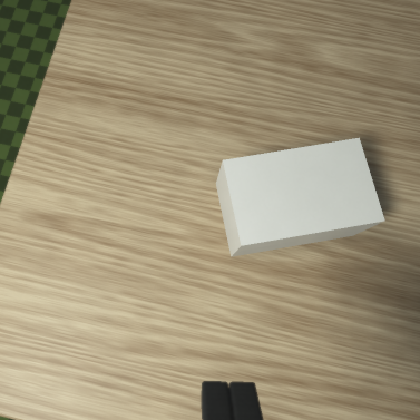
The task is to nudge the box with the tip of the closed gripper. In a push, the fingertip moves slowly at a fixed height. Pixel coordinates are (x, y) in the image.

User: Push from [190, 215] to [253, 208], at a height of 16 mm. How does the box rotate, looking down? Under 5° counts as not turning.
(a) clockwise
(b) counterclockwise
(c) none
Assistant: c

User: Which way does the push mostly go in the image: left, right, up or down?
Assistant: right
